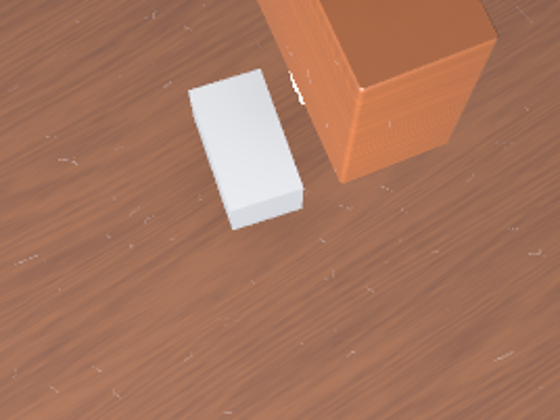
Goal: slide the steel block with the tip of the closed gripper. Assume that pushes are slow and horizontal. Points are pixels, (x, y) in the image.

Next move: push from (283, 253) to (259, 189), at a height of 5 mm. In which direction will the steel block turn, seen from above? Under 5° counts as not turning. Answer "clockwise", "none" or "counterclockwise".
none
